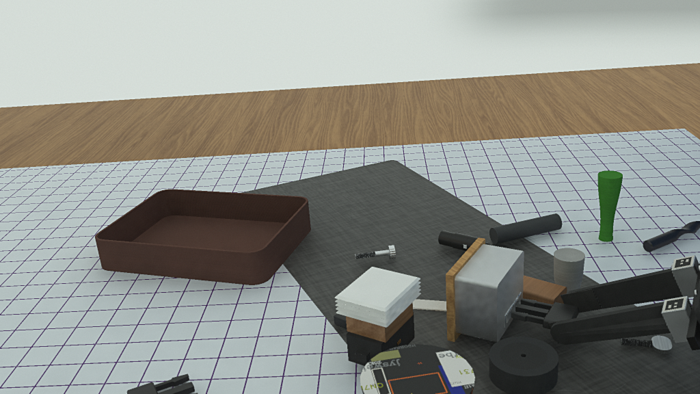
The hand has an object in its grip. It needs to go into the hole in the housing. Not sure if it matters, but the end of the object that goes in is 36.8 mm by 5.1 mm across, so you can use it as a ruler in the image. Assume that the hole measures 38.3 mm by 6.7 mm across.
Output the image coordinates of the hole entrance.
(513, 309)
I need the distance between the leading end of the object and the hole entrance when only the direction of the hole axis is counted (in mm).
2 mm
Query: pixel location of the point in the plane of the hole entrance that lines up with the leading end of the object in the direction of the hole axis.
(513, 307)
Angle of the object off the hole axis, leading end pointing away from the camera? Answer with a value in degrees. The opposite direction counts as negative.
-2
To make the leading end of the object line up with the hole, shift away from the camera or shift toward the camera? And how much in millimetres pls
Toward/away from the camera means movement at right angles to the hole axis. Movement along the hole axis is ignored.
Can't tell exactly from this view: somewhere between 8 mm toward and 6 mm away. A closer look or another angle would help.
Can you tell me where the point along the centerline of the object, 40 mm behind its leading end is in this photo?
(562, 317)
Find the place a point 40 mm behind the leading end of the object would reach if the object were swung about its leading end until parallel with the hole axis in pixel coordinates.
(562, 317)
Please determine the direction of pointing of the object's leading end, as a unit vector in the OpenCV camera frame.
[-0.88, -0.13, 0.46]
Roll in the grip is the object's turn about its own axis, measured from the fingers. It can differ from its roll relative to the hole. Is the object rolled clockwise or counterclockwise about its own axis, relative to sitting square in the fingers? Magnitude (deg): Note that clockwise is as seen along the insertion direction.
Clockwise, 12 degrees
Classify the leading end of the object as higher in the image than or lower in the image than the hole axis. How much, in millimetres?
Higher, 2 mm
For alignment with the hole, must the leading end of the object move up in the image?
No
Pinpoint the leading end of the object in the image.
(516, 307)
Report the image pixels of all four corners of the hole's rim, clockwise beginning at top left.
(520, 295), (520, 302), (506, 323), (506, 317)
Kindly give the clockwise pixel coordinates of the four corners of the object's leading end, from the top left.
(521, 298), (521, 303), (510, 318), (511, 312)
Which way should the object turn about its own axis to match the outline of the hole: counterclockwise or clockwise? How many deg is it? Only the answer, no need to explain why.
Counterclockwise, 7 degrees
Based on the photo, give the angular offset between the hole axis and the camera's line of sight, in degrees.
75 degrees
